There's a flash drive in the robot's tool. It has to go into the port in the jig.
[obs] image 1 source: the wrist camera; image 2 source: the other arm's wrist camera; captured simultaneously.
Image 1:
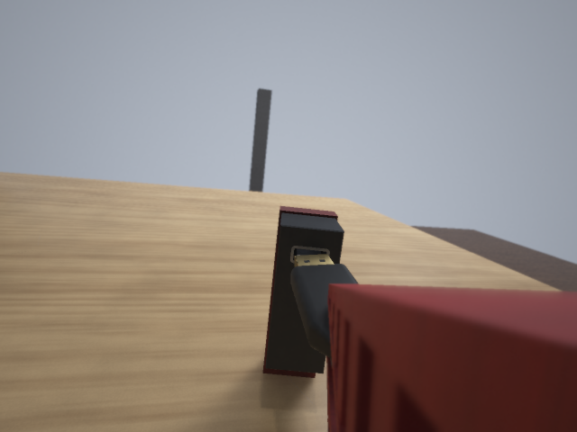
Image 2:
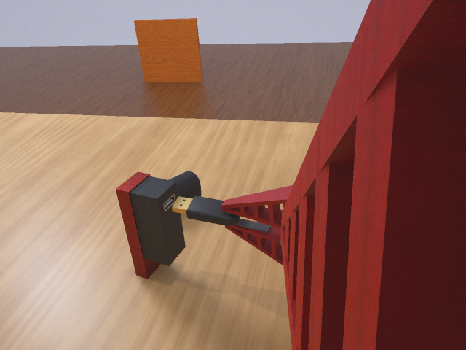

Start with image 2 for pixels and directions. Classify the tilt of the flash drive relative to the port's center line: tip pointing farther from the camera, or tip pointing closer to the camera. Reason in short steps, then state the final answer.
If it were straight, the flash drive would be seen about 60° from end-on
It's seen about 68° from end-on
Its rear end leans 68 - 60 = 8° farther from the camera, so its tip points closer to the camera
Final answer: Closer
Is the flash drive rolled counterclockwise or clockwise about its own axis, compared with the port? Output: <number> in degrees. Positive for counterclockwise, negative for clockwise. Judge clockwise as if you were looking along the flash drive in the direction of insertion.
6
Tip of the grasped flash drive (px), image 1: (311, 260)
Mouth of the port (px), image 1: (309, 256)
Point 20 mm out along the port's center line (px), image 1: (314, 277)
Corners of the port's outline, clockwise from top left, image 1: (294, 248), (327, 251), (325, 263), (292, 260)
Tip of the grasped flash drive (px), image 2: (175, 203)
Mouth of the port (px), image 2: (169, 202)
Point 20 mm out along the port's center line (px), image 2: (193, 208)
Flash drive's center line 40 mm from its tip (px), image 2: (229, 213)
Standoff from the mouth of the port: 5.0 mm
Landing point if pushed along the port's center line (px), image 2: (169, 202)
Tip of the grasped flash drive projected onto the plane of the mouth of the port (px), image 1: (310, 255)
